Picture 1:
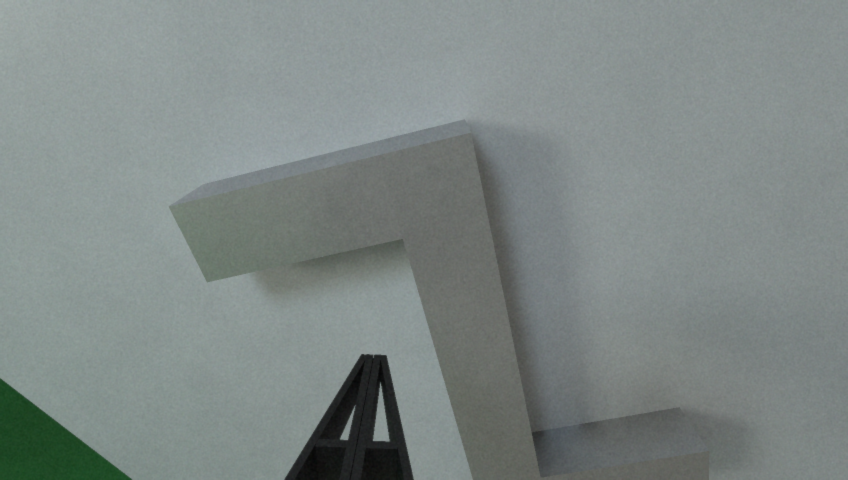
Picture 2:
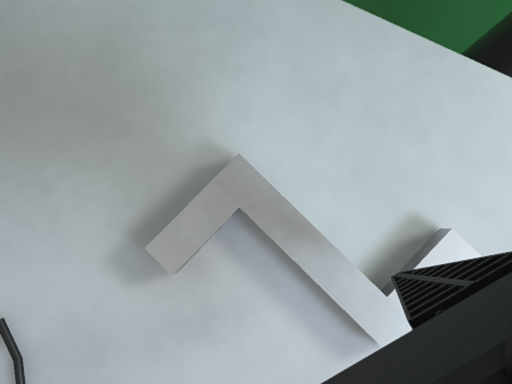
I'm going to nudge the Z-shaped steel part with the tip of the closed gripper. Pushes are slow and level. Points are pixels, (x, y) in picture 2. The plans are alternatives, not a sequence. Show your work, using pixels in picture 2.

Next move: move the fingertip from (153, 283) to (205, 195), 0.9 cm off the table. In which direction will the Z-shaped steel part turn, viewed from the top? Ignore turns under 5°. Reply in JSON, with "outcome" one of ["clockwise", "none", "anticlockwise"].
Center of mass: (310, 251)
Looking along the push, its line passes 8.5 cm left of the center of mass.
Pushing on the left turns it clockwise.
Answer: {"outcome": "clockwise"}

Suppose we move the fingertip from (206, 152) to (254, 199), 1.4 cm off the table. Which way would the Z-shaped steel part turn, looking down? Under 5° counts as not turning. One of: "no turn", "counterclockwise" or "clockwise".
Center of mass: (310, 251)
Looking along the push, its line passes 0.2 cm right of the center of mass.
That leaves almost no lever to turn it.
Answer: no turn
